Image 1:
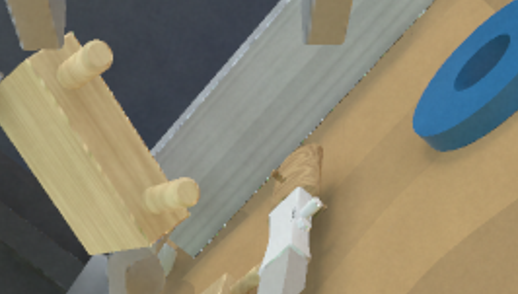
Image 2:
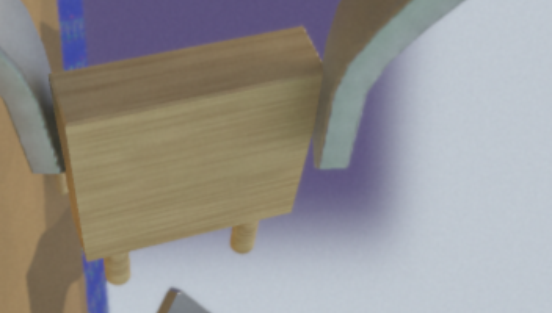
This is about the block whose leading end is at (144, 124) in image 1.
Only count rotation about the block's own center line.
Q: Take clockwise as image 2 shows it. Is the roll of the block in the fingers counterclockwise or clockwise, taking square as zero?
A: Counterclockwise
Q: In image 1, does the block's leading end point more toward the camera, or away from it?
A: Toward
